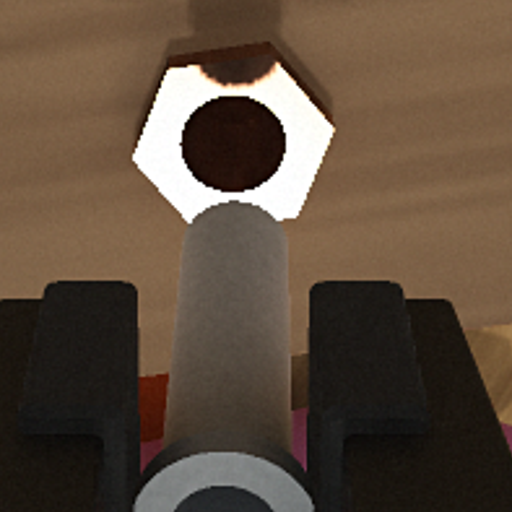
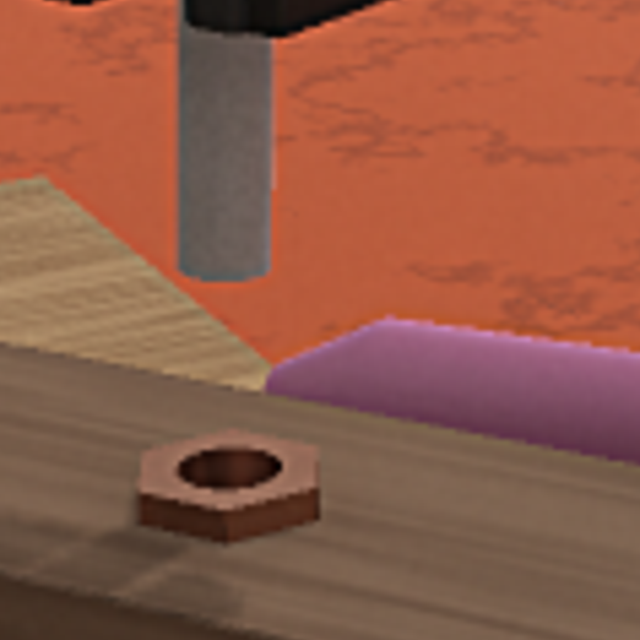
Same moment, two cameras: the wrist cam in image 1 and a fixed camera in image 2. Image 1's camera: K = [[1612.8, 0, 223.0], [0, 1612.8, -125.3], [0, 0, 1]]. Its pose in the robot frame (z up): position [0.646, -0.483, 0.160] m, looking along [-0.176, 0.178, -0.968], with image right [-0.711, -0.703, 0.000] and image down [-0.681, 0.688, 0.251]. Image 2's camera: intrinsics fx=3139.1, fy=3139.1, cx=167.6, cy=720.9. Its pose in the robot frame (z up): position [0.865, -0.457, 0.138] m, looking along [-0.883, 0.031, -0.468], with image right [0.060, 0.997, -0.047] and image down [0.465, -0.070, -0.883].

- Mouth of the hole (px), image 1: (233, 144)
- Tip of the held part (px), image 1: (235, 247)
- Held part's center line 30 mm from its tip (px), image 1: (225, 497)
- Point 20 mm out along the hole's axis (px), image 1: (234, 248)
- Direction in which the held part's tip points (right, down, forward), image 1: [0.03, -0.29, 0.96]
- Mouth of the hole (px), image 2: (229, 468)
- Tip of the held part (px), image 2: (223, 266)
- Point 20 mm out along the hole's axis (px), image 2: (220, 258)
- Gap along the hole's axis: 19 mm
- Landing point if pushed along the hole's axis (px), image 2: (231, 467)
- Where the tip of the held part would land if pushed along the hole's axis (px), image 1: (233, 148)
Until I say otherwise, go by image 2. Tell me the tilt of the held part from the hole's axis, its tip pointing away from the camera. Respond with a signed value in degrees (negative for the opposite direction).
-1
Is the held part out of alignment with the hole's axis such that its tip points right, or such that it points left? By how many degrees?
Left, 3 degrees
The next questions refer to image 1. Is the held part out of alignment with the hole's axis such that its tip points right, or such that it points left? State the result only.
Right
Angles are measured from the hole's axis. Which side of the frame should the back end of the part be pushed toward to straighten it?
Right
